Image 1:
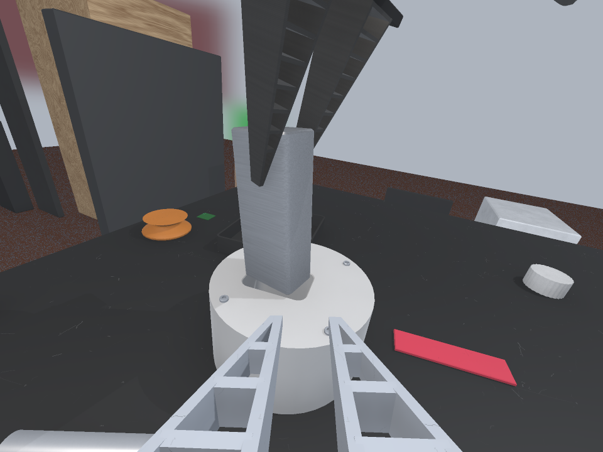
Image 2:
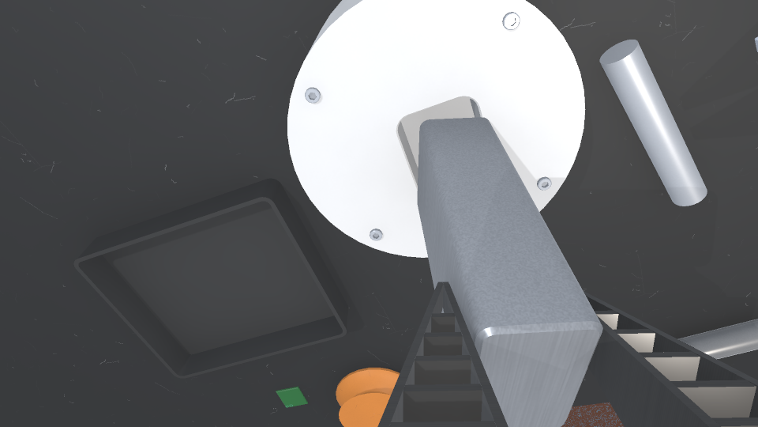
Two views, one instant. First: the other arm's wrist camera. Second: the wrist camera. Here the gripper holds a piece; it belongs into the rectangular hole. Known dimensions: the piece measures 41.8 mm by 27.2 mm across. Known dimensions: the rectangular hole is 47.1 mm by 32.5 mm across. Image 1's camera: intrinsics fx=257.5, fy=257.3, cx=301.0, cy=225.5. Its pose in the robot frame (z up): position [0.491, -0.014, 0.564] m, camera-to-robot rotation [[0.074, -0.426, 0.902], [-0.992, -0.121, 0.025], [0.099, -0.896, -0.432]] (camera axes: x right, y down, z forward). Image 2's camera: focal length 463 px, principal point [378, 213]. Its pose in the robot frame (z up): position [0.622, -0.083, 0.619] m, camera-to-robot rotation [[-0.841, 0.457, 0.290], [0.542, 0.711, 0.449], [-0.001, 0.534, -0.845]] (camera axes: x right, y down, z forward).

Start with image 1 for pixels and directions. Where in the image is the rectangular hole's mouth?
[279, 278]
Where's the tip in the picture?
[277, 275]
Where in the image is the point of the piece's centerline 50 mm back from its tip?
[275, 212]
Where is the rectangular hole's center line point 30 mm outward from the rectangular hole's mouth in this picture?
[281, 243]
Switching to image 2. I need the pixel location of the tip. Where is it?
[451, 164]
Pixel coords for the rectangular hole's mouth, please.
[449, 159]
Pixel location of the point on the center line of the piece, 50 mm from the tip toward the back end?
[478, 244]
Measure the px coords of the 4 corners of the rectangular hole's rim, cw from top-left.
[393, 121], [474, 92], [501, 194], [428, 216]
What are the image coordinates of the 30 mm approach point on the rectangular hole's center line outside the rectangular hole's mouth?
[460, 196]
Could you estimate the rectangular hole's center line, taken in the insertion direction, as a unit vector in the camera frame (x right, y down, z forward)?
[0.00, -0.53, 0.85]
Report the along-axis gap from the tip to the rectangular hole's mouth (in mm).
2 mm
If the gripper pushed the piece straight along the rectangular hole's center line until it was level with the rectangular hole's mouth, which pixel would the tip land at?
[450, 162]
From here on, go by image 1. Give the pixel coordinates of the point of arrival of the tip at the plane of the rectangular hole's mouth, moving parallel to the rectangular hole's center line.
[277, 278]
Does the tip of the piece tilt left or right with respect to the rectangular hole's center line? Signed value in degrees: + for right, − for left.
5.2
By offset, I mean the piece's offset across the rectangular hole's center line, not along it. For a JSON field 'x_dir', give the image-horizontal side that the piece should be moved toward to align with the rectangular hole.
right
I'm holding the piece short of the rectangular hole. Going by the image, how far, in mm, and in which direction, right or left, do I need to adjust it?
1 mm, right
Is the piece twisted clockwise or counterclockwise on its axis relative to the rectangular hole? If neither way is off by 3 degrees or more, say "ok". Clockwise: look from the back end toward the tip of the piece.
clockwise
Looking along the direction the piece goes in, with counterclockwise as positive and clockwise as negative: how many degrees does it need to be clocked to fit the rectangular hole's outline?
18.9°
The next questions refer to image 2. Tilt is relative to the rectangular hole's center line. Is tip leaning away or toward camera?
toward
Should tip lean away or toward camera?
away
